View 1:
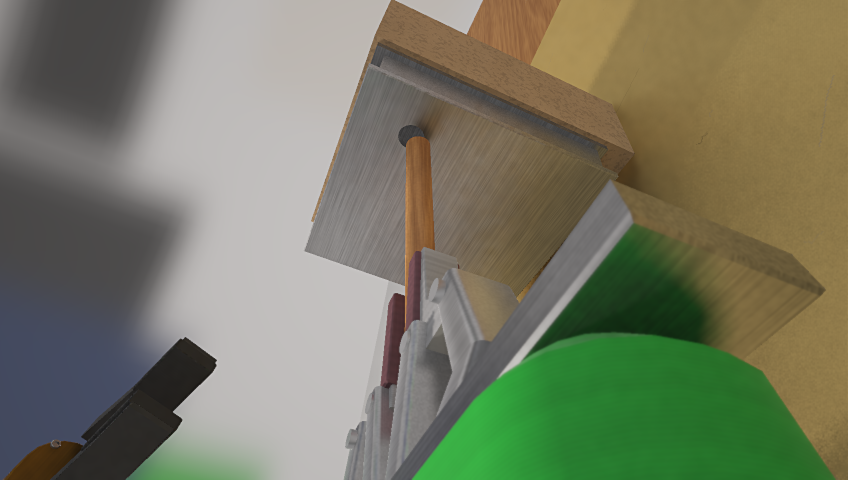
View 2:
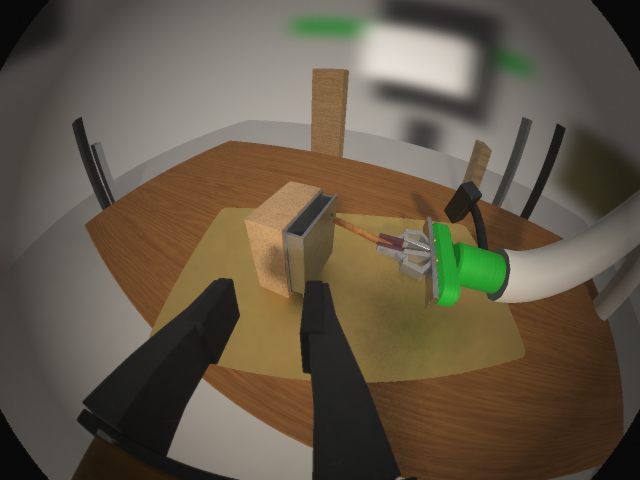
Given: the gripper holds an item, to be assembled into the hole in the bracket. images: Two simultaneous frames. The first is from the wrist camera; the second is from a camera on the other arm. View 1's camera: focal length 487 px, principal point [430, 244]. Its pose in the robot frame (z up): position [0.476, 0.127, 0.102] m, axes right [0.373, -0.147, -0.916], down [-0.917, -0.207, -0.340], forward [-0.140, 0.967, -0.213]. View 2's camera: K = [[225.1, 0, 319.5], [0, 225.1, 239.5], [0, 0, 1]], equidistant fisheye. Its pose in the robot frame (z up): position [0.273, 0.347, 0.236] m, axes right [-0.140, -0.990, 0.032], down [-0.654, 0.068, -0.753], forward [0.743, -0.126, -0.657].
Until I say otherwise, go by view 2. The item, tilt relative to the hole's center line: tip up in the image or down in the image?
Up
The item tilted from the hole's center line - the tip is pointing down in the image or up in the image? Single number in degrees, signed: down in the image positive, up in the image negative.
-9
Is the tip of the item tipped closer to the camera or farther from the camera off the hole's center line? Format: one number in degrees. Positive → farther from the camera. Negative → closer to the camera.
-1
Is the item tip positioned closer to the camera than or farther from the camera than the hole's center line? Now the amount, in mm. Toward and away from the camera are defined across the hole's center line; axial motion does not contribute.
Farther, 1.8 mm
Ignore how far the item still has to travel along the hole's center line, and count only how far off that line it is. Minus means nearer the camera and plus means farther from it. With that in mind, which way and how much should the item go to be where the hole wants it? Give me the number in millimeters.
-1.8 mm
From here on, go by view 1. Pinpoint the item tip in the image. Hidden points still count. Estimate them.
[418, 145]
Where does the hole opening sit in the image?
[411, 137]
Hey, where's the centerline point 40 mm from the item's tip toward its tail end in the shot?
[419, 231]
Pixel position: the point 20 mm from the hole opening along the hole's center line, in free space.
[404, 168]
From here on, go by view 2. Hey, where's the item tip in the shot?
[334, 219]
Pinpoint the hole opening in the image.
[331, 216]
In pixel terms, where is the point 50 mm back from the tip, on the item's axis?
[372, 237]
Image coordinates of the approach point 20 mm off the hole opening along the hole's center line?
[347, 221]
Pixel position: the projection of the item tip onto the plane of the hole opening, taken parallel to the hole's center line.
[331, 218]
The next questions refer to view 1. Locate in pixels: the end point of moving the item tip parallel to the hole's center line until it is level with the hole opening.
[419, 140]
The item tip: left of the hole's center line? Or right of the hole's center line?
Right
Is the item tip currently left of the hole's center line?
No
